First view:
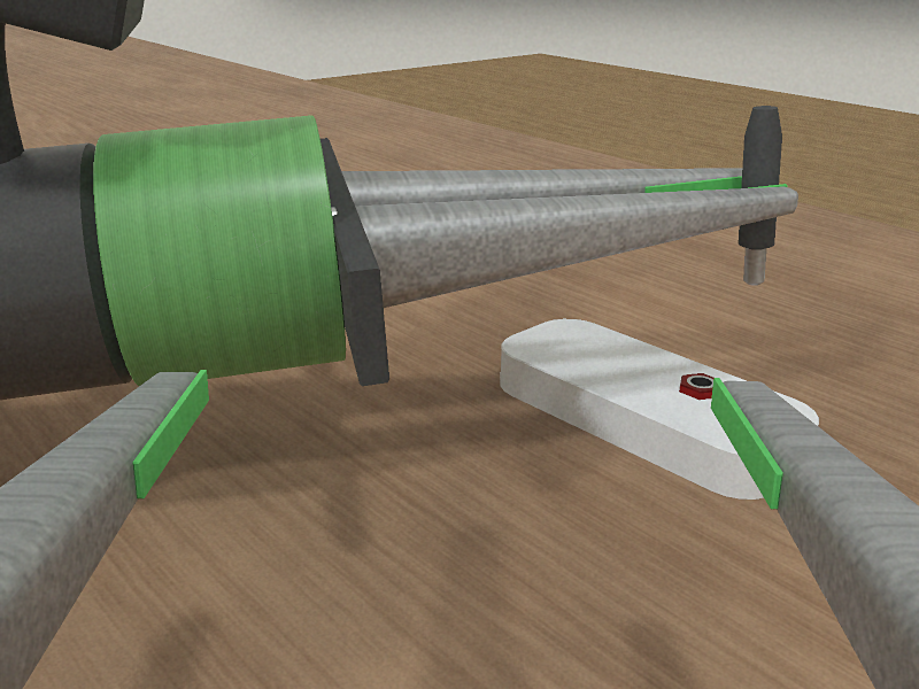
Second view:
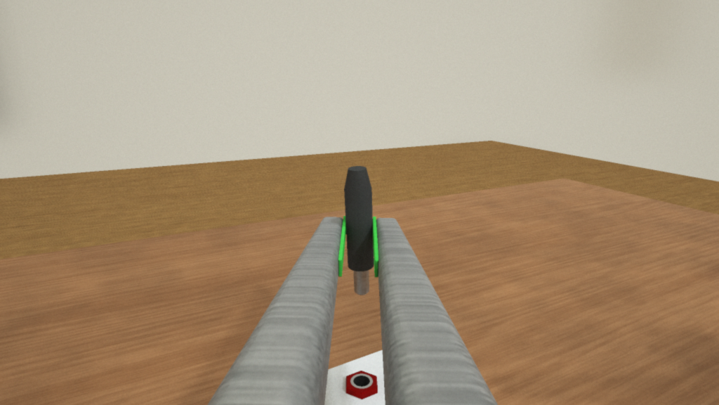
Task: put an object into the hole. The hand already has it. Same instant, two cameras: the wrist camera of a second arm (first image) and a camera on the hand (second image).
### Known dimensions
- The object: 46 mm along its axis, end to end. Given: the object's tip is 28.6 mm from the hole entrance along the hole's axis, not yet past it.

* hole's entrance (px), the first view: x=701, y=382
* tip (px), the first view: x=753, y=283
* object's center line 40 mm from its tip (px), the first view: x=763, y=133
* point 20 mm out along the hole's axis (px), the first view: x=710, y=315
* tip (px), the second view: x=361, y=292
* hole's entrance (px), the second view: x=361, y=381
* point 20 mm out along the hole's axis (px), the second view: x=362, y=331
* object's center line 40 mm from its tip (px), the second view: x=357, y=187
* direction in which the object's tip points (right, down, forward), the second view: [0.03, 0.94, 0.34]
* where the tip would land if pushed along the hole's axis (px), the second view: x=361, y=360
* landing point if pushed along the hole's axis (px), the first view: x=739, y=378

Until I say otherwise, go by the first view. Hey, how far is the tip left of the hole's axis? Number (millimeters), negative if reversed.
-10.0

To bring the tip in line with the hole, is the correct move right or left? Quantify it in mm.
left, 10.0 mm

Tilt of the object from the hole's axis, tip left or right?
right

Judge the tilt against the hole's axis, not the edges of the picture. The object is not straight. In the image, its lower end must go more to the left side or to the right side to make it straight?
left

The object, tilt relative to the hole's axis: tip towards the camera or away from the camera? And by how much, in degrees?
0°

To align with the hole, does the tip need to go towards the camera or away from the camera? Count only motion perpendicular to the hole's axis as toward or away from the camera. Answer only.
towards

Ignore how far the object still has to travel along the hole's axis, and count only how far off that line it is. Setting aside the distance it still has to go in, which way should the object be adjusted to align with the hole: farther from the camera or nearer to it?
Nearer

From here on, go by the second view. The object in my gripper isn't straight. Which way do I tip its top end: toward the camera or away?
Away from the camera.

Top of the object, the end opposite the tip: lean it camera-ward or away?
Away
